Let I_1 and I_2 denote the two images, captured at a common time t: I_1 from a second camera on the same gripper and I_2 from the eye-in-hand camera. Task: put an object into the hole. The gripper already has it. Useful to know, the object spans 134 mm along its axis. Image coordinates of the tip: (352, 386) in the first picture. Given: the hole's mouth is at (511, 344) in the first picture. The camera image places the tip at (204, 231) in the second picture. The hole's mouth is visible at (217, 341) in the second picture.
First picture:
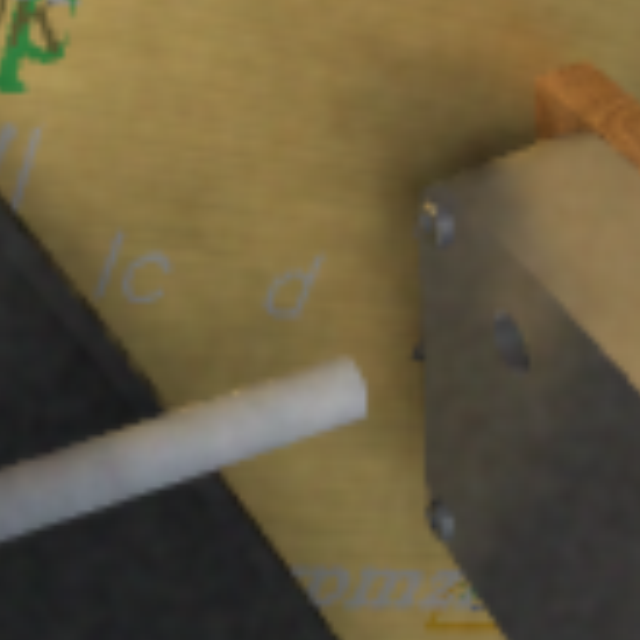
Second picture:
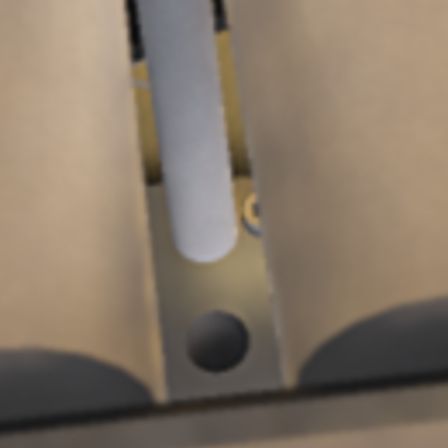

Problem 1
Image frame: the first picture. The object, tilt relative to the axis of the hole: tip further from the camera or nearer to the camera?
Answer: further
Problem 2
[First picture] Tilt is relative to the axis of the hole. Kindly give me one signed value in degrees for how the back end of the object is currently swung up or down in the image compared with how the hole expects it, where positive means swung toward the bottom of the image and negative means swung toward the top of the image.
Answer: -2°
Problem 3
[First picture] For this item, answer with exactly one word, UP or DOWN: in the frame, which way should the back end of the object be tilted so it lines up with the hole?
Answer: DOWN
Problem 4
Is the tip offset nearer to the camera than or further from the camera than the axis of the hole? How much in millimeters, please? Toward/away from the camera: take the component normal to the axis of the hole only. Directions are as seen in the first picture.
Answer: further, 0.4 mm
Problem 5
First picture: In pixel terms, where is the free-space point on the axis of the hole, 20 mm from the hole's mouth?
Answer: (352, 409)
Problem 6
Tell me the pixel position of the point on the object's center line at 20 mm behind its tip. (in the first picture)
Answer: (181, 444)
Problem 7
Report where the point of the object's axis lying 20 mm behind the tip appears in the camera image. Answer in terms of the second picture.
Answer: (189, 120)
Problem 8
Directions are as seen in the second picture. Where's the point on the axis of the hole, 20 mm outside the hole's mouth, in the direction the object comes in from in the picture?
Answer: (192, 243)
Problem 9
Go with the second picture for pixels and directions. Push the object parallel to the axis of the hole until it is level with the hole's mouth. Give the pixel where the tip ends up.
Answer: (226, 324)
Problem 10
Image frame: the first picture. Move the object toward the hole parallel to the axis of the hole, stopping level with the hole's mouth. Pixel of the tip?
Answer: (502, 325)
